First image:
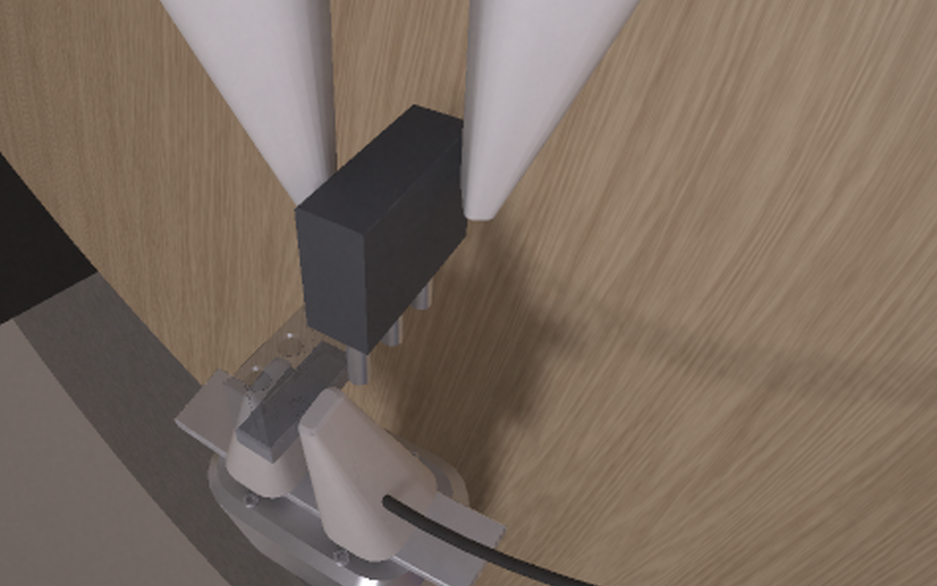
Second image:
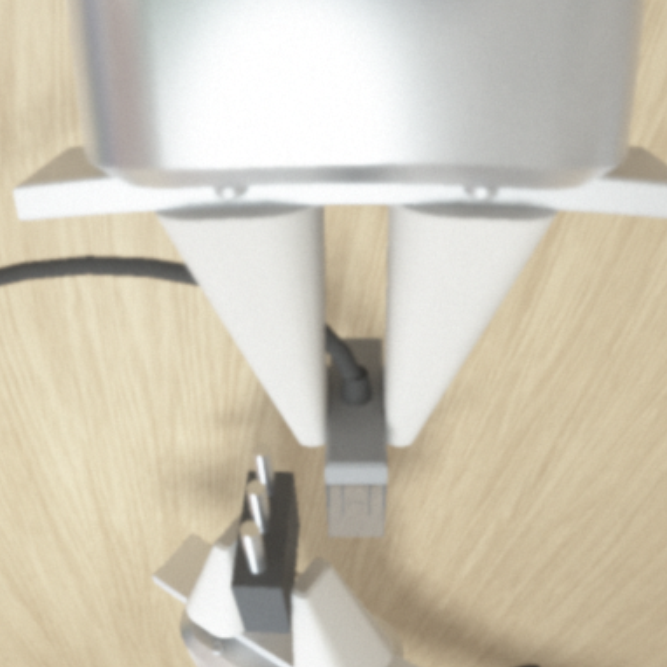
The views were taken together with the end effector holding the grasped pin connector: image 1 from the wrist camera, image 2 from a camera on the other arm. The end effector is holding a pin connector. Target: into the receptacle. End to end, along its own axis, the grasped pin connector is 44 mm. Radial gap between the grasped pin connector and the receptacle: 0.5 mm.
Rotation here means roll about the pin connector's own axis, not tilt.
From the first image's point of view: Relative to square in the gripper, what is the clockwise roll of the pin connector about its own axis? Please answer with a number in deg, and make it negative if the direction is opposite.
31
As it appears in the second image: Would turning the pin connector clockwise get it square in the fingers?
Yes
